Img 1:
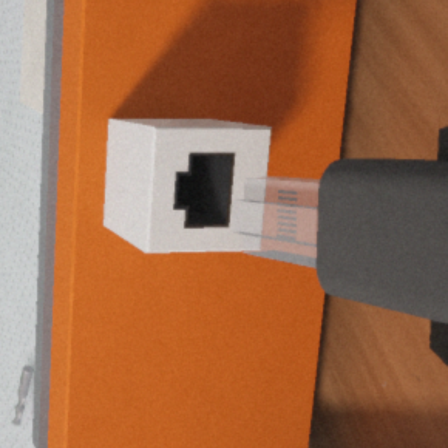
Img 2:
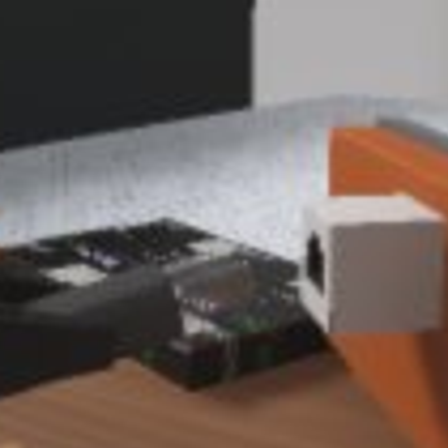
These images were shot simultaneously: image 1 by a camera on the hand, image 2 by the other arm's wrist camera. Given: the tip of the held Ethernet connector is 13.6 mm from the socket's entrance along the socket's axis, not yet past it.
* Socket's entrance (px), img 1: [209, 190]
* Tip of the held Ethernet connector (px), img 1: [258, 214]
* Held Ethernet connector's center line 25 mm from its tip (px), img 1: [424, 236]
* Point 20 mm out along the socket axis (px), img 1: [278, 214]
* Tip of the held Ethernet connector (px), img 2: [244, 272]
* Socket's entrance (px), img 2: [315, 265]
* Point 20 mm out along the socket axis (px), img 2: [212, 270]
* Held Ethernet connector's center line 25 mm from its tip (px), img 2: [121, 314]
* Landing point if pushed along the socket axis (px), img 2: [313, 268]
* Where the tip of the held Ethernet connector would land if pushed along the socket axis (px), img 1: [214, 198]
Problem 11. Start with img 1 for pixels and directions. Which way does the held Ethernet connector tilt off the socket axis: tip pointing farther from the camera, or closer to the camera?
Closer
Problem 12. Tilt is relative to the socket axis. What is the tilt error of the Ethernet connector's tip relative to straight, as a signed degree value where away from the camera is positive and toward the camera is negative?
-12.1°
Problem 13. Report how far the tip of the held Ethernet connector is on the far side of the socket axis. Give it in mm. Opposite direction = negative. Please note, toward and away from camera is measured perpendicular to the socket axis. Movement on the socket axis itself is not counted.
+1.5
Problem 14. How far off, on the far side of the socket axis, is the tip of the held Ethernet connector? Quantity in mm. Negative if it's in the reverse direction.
+1.5
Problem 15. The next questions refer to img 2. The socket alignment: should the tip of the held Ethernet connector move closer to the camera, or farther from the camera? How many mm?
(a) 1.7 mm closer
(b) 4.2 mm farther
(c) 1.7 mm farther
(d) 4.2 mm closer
a
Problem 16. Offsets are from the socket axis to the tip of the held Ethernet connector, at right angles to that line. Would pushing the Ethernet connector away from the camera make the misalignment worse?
Yes
